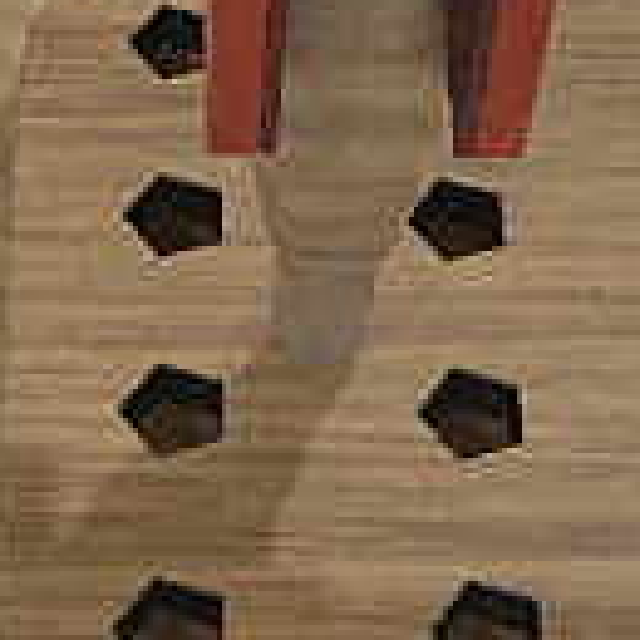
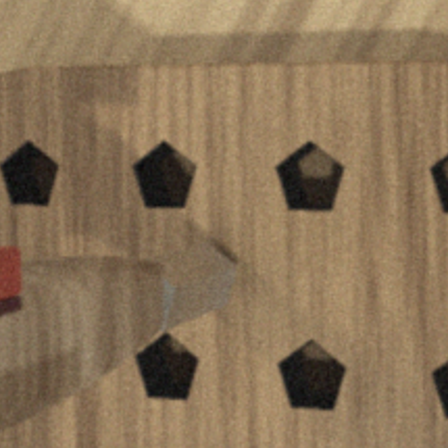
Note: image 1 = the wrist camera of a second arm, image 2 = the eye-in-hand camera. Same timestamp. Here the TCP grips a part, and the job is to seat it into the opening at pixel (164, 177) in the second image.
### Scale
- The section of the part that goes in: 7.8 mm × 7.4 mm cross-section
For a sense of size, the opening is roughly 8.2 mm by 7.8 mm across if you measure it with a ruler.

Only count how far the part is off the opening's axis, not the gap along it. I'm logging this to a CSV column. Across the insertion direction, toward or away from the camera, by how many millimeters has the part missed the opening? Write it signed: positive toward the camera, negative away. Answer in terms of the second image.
3.7
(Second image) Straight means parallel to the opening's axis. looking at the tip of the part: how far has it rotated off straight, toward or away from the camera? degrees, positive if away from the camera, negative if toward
-3°
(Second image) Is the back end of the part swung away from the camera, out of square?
Yes
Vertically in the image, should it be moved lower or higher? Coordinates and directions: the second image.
Higher
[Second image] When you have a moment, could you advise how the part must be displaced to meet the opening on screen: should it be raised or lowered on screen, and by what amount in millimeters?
Raised, 12.7 mm
